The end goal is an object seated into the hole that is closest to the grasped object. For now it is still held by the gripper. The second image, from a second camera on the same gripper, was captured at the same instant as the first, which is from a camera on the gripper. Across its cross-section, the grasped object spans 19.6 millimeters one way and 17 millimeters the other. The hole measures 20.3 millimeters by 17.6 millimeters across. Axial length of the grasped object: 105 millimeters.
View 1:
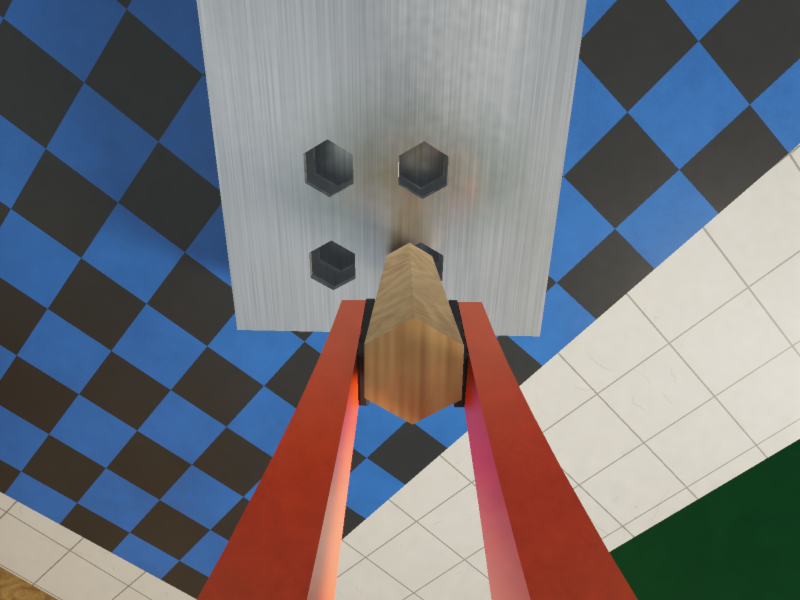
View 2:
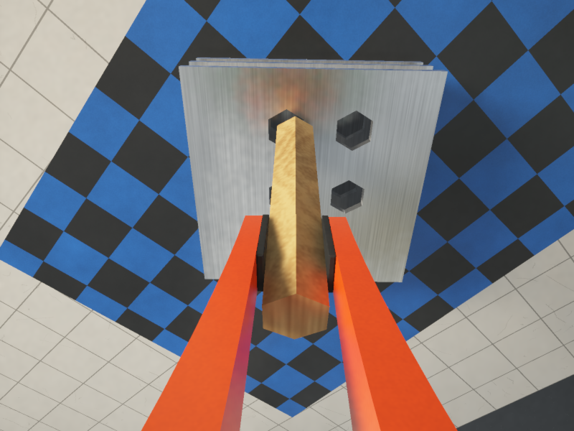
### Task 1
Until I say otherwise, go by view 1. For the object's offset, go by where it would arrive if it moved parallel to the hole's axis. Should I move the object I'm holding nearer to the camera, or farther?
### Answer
I should move it farther.
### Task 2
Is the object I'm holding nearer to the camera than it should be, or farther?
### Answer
It's nearer than it should be.
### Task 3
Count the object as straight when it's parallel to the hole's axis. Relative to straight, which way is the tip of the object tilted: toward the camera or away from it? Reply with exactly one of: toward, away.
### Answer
away
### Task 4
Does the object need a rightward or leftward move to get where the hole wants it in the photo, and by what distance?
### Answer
Rightward, 4 mm
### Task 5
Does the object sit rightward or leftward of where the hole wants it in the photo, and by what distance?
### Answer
Leftward, 4 mm
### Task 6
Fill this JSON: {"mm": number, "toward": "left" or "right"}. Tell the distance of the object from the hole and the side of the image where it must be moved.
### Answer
{"mm": 4, "toward": "right"}
